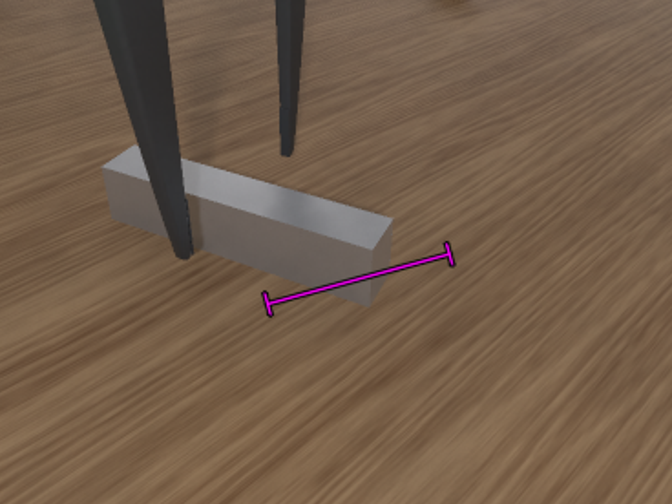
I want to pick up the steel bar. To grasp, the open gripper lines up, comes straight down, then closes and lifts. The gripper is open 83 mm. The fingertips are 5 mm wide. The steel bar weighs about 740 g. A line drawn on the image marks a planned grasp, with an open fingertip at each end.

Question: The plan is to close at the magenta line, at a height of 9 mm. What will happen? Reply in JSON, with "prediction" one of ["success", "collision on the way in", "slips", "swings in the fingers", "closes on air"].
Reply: {"prediction": "slips"}
